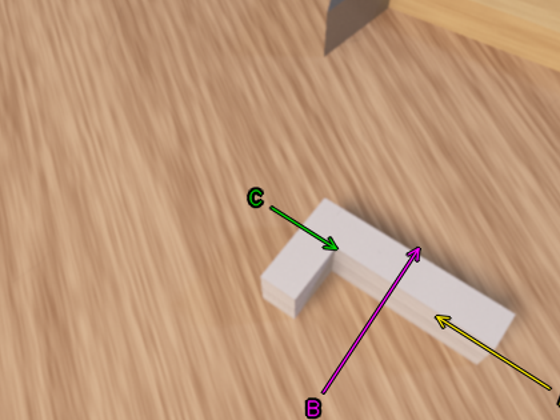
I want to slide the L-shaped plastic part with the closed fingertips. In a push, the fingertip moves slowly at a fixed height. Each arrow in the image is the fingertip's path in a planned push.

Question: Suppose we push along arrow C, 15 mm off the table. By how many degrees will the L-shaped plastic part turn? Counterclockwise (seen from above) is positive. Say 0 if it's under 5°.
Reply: 0
